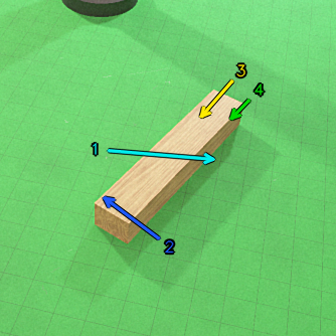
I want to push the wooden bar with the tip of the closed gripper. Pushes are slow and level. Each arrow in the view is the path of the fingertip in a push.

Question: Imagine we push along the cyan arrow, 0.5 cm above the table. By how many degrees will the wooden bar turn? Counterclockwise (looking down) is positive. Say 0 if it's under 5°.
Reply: -24
